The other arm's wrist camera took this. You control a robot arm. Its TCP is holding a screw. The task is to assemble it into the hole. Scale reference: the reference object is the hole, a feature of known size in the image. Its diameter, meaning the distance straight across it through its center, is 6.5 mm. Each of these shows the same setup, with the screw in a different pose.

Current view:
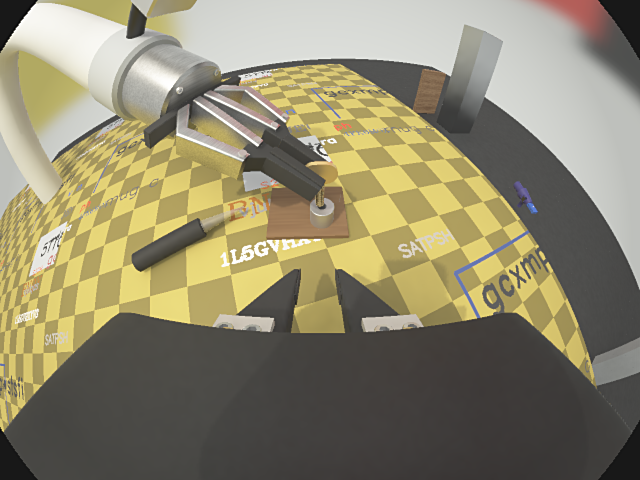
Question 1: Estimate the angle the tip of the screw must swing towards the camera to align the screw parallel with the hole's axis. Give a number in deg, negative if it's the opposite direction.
-2
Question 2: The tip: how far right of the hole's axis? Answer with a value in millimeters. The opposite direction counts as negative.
-1.7
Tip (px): (319, 203)
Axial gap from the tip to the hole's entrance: 2.4 mm

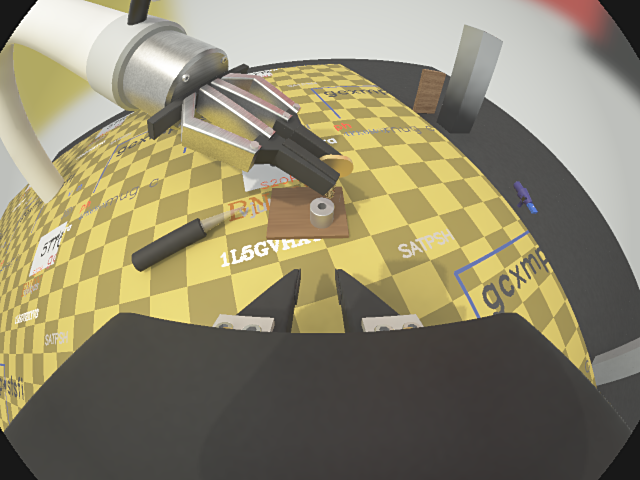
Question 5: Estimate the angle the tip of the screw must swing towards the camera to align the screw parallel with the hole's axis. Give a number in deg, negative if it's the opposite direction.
4
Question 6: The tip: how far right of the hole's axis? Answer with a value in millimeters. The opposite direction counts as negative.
4.6
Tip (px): (329, 195)
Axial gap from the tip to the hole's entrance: 9.2 mm

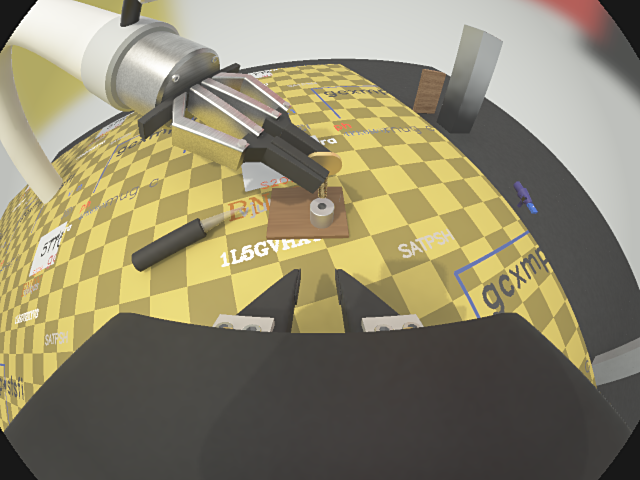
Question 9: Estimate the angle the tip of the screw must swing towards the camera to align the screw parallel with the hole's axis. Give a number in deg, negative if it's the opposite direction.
0
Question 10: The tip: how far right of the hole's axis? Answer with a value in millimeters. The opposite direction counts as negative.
0.0
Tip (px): (322, 195)
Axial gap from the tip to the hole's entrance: 10.6 mm

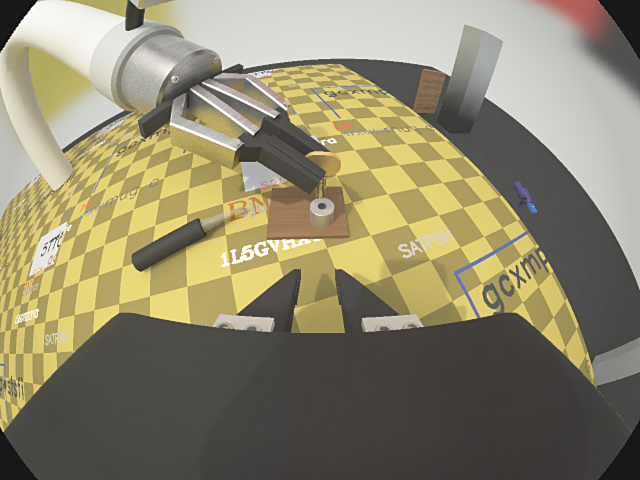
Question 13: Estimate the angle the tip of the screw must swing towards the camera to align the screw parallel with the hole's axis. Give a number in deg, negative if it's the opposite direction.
1
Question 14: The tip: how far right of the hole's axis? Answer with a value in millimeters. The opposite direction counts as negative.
-1.2
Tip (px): (320, 196)
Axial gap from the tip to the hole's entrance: 13.2 mm

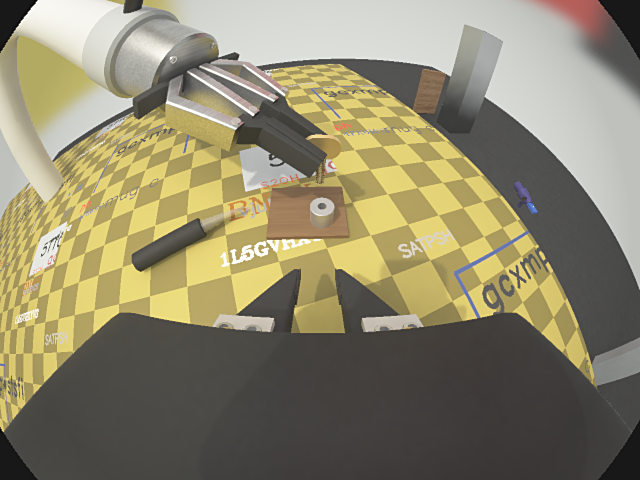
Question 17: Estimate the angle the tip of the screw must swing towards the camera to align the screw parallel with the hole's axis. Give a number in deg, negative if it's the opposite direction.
2
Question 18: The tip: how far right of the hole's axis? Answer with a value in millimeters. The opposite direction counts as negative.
-2.1
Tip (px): (319, 181)
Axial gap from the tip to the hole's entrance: 21.7 mm

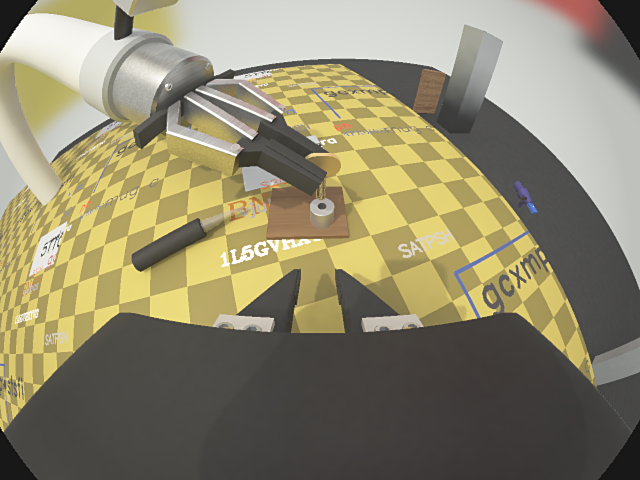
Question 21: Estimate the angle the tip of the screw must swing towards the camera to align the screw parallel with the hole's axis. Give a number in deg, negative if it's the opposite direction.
0
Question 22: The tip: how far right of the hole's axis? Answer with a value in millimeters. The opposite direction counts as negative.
-1.0
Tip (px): (320, 197)
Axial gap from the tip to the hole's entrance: 12.4 mm

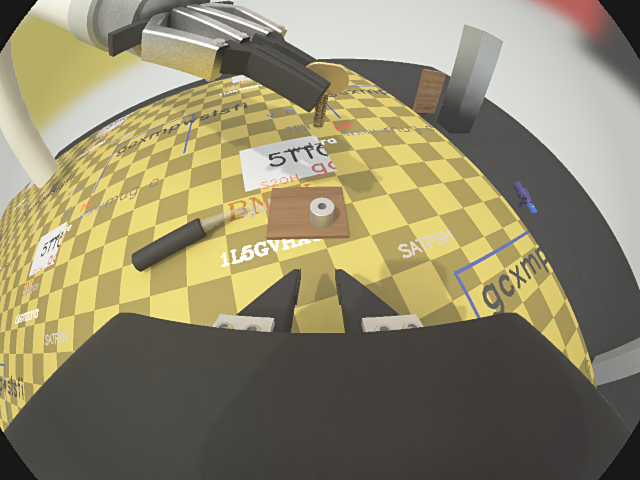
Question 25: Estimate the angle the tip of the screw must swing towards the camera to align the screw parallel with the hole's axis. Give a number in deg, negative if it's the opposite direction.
2
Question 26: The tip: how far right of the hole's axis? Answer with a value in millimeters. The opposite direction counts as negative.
-3.7
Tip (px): (317, 125)
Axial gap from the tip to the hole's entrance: 63.4 mm
